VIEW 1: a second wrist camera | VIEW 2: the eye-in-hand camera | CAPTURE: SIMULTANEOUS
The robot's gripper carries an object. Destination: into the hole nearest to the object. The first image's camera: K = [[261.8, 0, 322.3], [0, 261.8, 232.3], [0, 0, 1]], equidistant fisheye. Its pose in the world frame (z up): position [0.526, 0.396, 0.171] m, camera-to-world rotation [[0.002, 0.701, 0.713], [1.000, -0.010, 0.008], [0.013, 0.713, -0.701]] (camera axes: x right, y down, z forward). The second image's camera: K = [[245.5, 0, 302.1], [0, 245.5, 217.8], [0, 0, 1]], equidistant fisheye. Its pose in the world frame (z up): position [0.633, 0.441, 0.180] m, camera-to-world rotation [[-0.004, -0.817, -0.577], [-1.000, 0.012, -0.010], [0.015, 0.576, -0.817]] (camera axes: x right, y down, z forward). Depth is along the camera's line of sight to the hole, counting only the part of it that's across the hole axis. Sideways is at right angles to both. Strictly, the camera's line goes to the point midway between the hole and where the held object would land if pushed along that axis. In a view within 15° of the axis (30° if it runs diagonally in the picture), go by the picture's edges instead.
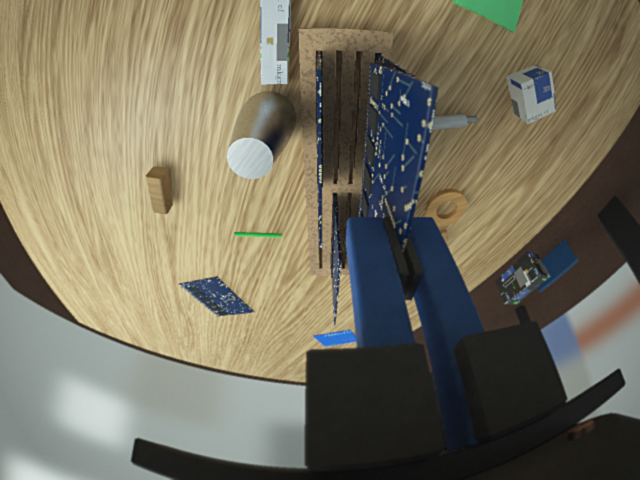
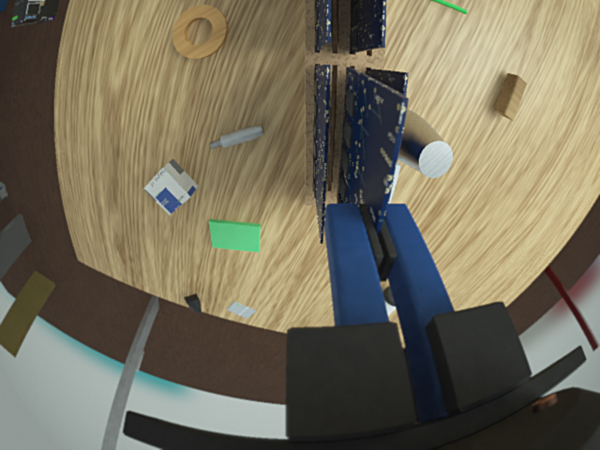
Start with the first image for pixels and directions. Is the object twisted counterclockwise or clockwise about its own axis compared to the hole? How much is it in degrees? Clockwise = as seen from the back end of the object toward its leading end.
0°
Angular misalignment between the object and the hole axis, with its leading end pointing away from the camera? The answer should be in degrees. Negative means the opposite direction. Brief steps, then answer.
Leading end at [365, 156]
30 mm back along its center line: [376, 186]
If it were straight, that would be at [375, 191]
The difference has a component of 5.0 px towards the camera
At about 1.97 px/mm, that's 5.0 / 1.97 = 2.5 mm
Its back end leans asin(2.5 / 30) = 5° that way, so its leading end points away from the camera
So: +5
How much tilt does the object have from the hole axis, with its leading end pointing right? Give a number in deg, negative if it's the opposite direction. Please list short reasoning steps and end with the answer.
Leading end at [365, 156]
30 mm back along its center line: [376, 186]
If it were straight, that would be at [375, 191]
The difference has a component of 2.3 px right
At about 2.47 px/mm, that's 2.3 / 2.47 = 0.9 mm
Its back end leans asin(0.9 / 30) = 2° that way, so its leading end points left
So: -2
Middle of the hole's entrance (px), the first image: [355, 124]
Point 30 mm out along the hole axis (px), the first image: [361, 144]
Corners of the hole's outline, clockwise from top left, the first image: [356, 52], [361, 53], [353, 183], [348, 183]
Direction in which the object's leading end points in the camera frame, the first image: [-0.01, -0.65, 0.76]
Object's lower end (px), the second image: [342, 152]
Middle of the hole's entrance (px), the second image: [332, 132]
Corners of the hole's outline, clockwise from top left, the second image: [332, 66], [337, 66], [331, 189], [327, 189]
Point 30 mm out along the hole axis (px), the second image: [339, 145]
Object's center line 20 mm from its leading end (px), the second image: [348, 170]
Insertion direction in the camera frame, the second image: [-0.01, -0.58, 0.82]
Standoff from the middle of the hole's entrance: 42.6 mm
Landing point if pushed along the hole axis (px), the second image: [332, 132]
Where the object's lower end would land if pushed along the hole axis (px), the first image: [355, 124]
